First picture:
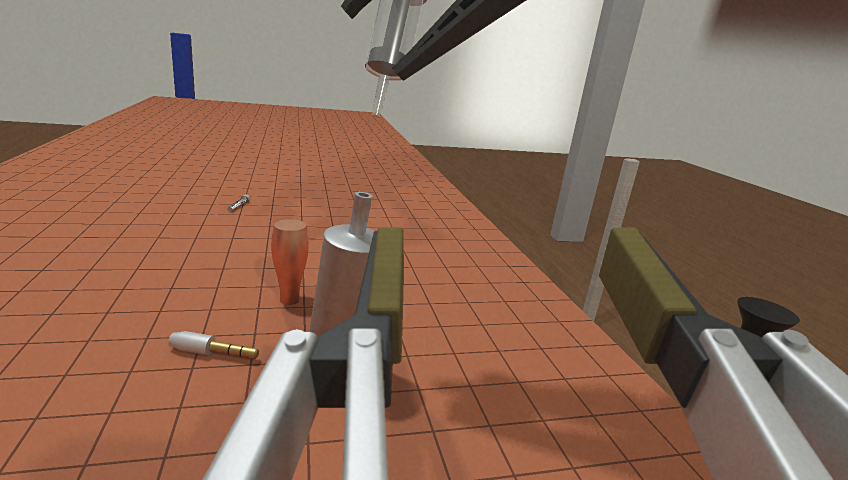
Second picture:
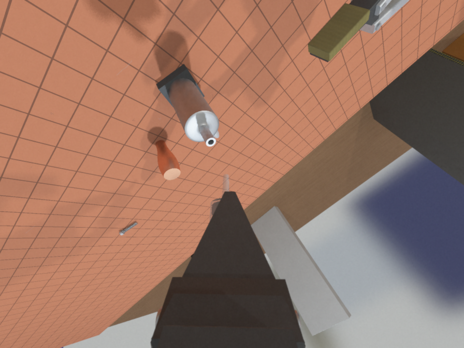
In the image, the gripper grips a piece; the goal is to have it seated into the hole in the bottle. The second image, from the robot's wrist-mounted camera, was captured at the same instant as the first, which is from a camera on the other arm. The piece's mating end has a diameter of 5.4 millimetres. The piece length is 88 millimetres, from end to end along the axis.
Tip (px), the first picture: [375, 116]
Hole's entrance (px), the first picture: [363, 194]
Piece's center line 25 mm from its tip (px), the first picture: [386, 68]
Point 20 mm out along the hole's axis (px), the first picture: [370, 157]
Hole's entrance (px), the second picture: [210, 142]
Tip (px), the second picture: [226, 175]
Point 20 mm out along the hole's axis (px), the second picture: [218, 156]
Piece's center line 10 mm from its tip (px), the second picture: [225, 187]
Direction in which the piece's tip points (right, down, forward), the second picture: [0.02, -0.87, 0.50]
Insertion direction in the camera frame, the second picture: [-0.38, -0.68, 0.63]
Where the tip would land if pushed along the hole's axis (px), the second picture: [209, 145]
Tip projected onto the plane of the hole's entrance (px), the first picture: [362, 192]

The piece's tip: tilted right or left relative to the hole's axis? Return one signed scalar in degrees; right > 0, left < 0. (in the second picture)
26

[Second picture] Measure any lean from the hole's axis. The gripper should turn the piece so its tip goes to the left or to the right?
So the tip goes to the left.

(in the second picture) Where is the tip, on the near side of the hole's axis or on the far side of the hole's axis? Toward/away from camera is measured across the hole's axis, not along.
Far side

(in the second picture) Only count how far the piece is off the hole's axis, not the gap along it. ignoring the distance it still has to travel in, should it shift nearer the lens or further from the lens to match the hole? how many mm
nearer the lens, 1.8 mm

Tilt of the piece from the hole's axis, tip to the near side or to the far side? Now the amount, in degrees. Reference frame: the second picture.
5° to the near side

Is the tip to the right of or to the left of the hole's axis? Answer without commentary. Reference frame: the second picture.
Left

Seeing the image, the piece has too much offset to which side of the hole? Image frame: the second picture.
The left
